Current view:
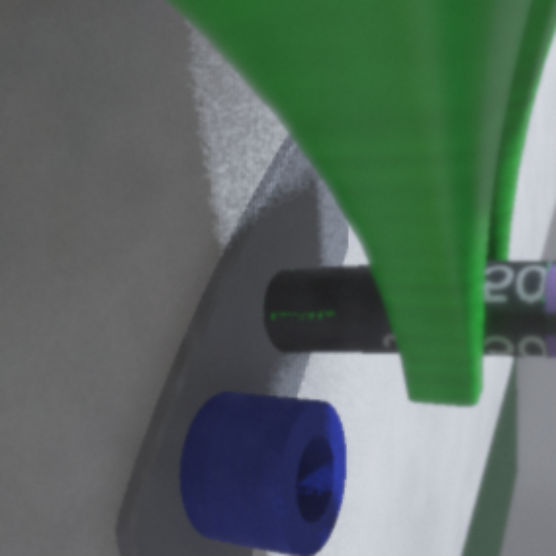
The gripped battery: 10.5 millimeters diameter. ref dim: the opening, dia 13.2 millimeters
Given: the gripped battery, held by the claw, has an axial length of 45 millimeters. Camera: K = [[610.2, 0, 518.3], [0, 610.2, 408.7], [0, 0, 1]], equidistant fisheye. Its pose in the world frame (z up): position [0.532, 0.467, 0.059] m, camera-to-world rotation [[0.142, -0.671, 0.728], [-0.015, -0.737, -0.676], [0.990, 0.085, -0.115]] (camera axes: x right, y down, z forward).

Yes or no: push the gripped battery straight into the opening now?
No. Swing the gripped battery's rear end 2° down in the image and 5° farther from the camera, pivoting on its tip. Move the gripped battery 22.2 mm down in the image and 15.5 mm farther from the camera. Then guide it straight in.
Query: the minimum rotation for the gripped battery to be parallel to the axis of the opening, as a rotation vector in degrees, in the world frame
[5, 2, 0]
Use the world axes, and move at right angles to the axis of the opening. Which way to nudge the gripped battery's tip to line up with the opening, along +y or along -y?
-y
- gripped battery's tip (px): (284, 311)
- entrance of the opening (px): (316, 479)
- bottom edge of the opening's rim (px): (313, 523)
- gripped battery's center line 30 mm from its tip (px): (521, 308)
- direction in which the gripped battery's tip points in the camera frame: [-0.98, -0.04, 0.20]
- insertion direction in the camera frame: [-0.99, -0.09, 0.11]
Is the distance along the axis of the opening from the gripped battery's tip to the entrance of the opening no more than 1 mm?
yes
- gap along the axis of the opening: 0.6 mm
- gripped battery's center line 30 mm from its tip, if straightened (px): (524, 323)
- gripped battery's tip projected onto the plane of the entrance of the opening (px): (280, 310)
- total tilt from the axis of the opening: 5°
